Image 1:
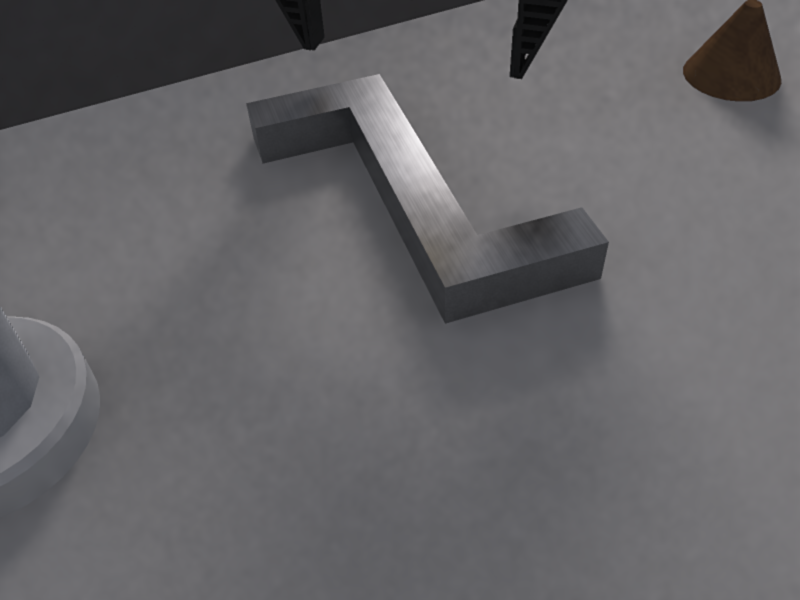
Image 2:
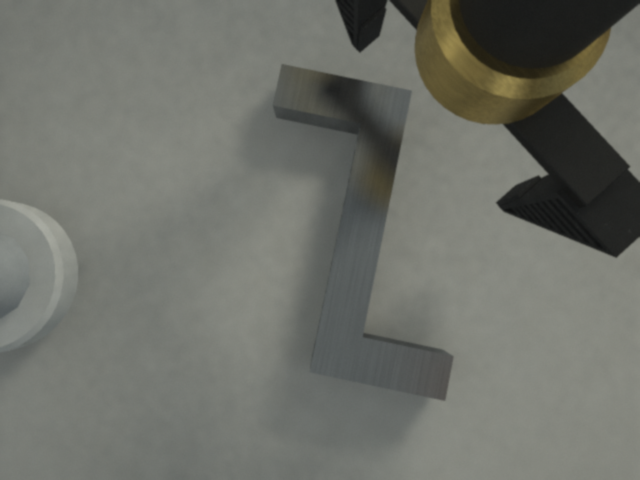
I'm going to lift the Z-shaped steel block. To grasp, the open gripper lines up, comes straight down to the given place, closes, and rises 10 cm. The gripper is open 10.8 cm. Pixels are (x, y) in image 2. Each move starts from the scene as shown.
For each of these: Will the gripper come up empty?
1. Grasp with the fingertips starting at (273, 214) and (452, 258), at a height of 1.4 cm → No
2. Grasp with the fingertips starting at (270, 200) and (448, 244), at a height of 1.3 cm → No
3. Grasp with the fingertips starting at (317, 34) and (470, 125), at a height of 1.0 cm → Yes
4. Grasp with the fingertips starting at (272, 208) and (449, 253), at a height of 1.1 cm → No
